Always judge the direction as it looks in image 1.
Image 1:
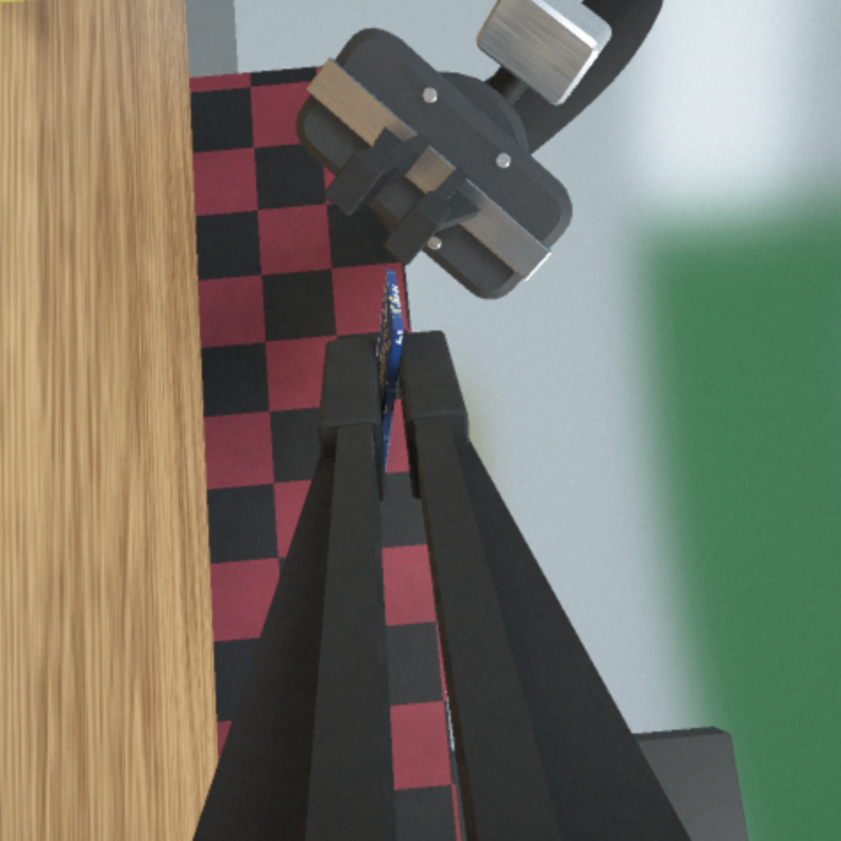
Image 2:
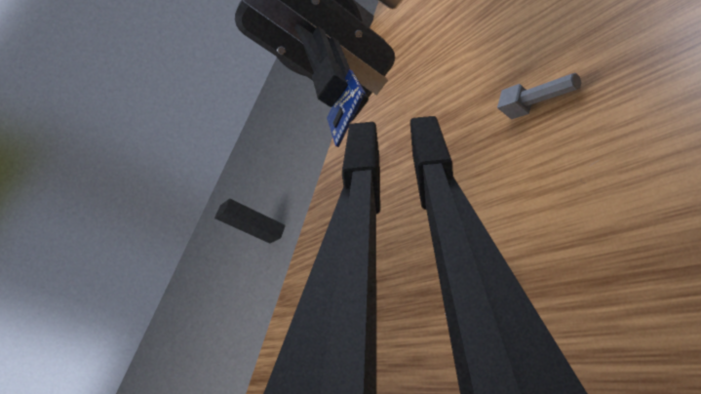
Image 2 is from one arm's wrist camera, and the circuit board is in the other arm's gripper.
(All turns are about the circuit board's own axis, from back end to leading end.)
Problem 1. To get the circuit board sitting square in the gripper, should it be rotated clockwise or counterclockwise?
Counterclockwise
